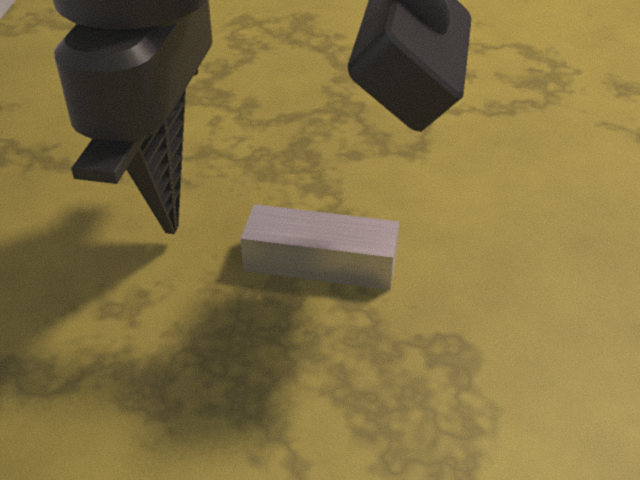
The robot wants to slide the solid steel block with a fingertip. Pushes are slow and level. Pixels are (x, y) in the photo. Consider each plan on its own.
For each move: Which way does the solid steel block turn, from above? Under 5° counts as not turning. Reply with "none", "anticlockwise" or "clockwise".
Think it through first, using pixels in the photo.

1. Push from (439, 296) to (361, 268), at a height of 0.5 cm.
Center of mass: (320, 246)
The line of the push goes through the center of mass.
That leaves almost no lever to turn it.
Answer: none

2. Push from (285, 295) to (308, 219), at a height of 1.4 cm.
Center of mass: (320, 246)
Looking along the push, its line passes 0.9 cm left of the center of mass.
Pushing on the left turns it clockwise.
Answer: clockwise

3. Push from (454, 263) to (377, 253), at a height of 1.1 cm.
Center of mass: (320, 246)
The line of the push goes through the center of mass.
That leaves almost no lever to turn it.
Answer: none

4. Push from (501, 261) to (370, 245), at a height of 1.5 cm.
Center of mass: (320, 246)
The line of the push goes through the center of mass.
That leaves almost no lever to turn it.
Answer: none

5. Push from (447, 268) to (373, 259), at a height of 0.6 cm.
Center of mass: (320, 246)
The line of the push goes through the center of mass.
That leaves almost no lever to turn it.
Answer: none

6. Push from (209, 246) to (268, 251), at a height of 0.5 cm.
Center of mass: (320, 246)
The line of the push goes through the center of mass.
That leaves almost no lever to turn it.
Answer: none

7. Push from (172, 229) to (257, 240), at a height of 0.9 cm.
Center of mass: (320, 246)
The line of the push goes through the center of mass.
That leaves almost no lever to turn it.
Answer: none
